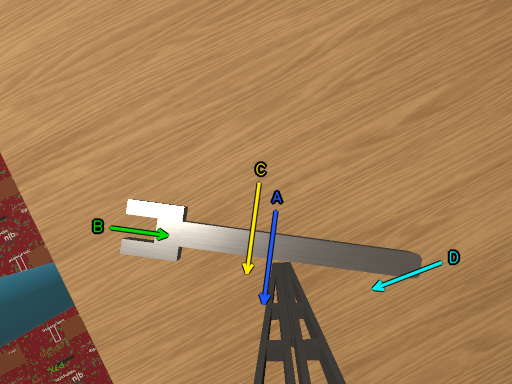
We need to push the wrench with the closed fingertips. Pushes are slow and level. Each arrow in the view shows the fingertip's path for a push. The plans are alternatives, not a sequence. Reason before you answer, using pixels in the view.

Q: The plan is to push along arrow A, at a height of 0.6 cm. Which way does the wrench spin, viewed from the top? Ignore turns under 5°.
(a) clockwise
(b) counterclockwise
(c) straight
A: Center of mass: (258, 243)
Path: (275, 211) to (263, 303)
Looking along the push, its line passes 1.3 cm left of the center of mass.
Pushing on the left turns it clockwise.
Answer: a

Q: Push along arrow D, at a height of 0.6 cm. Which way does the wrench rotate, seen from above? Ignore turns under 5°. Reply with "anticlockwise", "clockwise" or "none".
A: Center of mass: (258, 243)
Path: (440, 262) to (374, 288)
Looking along the push, its line passes 7.7 cm left of the center of mass.
Pushing on the left turns it clockwise.
Answer: clockwise
